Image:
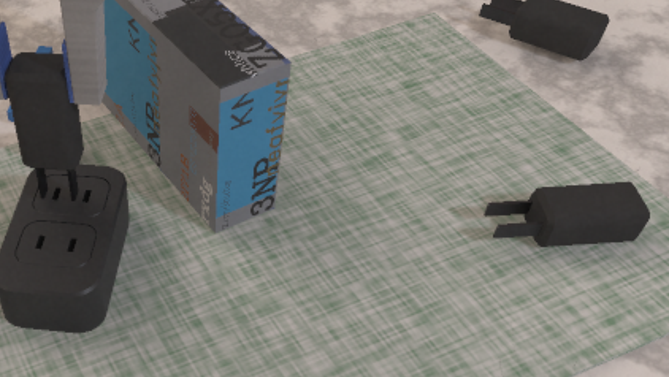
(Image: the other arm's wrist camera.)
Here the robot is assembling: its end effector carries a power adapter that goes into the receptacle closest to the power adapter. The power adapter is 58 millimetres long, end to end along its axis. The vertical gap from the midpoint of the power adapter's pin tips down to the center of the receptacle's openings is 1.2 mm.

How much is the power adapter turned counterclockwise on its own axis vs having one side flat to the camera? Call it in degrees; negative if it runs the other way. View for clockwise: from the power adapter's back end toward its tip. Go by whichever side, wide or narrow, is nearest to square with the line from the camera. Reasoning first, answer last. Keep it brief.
Across its tip, its midline runs from (42, 194) to (76, 196)
Square to the camera, that would run from (42, 198) to (77, 192)
So it's rolled about 19° clockwise
=> -19
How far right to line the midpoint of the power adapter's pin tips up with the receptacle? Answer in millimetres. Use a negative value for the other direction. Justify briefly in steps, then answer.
Tip at (59, 195), receptacle at (71, 195)
Gap along the axis ≈ 1.2 mm
Pushed straight in, it lands at (60, 197)
Its miss has a component of 11.7 px left
Scale that way ≈ 2.46 px/mm
Offset = 11.7 / 2.46 = 4.8 mm
=> 4.8
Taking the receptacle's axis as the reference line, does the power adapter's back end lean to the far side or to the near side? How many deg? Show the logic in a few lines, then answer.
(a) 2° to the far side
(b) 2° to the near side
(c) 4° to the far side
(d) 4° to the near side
If it were straight, the power adapter would be seen about 49° from end-on
It's seen about 51° from end-on
Its back end leans 51 - 49 = 2° to the far side, so its tip points to the near side
=> a
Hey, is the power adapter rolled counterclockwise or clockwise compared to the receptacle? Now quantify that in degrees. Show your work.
Across its tip, its midline runs from (42, 194) to (76, 196)
Matched to the receptacle, that would run from (42, 194) to (76, 196)
So it's rolled about 0°
=> 0°
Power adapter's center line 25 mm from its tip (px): (51, 143)
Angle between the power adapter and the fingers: 2°
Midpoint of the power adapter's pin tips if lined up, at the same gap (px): (71, 192)
